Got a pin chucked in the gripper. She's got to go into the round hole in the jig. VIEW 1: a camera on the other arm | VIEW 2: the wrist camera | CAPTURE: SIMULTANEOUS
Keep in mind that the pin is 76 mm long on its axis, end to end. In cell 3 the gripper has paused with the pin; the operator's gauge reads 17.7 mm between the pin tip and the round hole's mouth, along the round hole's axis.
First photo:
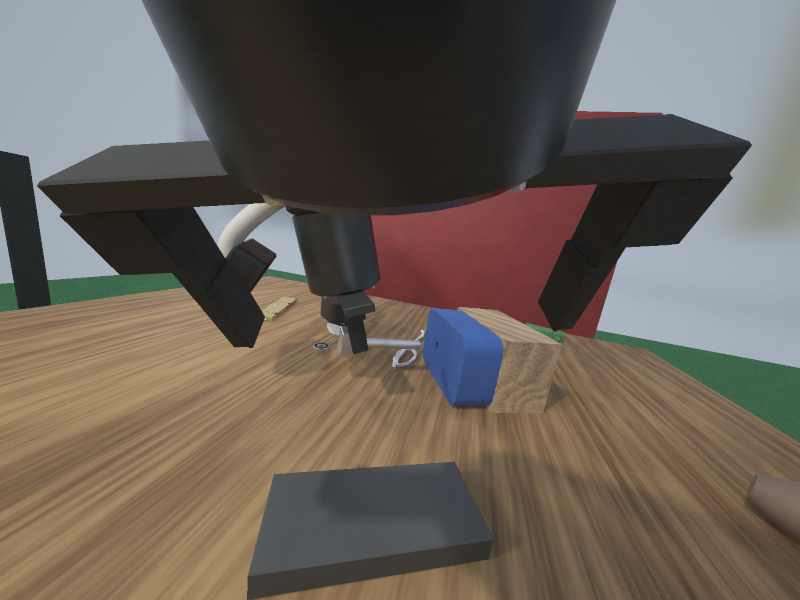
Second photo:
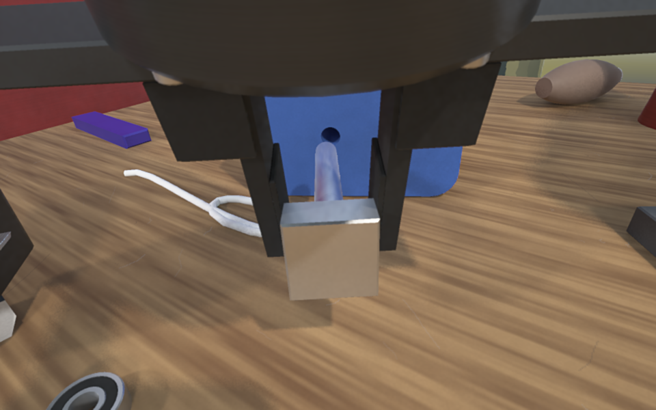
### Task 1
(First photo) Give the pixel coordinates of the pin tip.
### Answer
(419, 345)
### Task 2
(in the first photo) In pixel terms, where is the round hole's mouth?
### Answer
(436, 346)
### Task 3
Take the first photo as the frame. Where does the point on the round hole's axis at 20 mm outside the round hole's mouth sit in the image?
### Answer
(417, 345)
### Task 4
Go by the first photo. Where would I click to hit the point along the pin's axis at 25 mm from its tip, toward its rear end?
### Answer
(395, 344)
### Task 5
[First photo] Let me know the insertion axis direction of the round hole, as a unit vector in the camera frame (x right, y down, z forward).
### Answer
[0.97, 0.08, 0.21]
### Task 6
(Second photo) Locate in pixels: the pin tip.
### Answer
(326, 151)
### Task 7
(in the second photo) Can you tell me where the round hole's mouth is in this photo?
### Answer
(330, 136)
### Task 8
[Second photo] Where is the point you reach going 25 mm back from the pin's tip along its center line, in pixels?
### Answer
(327, 174)
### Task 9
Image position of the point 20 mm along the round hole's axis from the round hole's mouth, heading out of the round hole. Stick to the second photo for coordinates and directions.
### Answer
(325, 153)
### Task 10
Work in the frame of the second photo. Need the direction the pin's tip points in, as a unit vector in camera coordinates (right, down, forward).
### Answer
[-0.02, -0.46, 0.89]
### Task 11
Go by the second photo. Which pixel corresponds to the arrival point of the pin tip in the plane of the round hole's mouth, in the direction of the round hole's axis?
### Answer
(330, 136)
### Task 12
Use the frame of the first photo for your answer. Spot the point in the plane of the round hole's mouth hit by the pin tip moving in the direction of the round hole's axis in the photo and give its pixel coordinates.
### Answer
(436, 346)
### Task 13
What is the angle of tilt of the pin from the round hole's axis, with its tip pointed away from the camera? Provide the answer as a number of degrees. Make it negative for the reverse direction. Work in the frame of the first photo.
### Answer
+8.5
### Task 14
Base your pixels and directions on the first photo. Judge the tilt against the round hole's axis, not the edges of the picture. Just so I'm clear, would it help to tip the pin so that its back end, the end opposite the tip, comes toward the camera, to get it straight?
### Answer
No
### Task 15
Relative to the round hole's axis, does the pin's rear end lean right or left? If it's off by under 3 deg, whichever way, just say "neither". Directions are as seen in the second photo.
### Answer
Right
